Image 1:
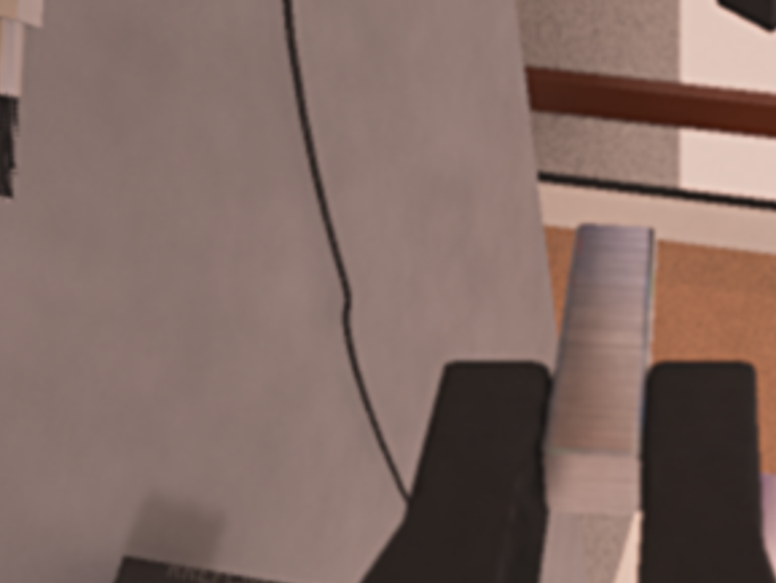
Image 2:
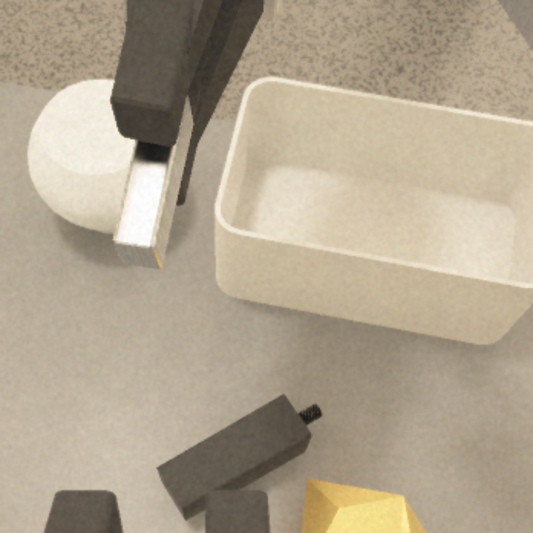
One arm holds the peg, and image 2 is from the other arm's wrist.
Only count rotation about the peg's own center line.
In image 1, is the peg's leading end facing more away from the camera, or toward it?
Away
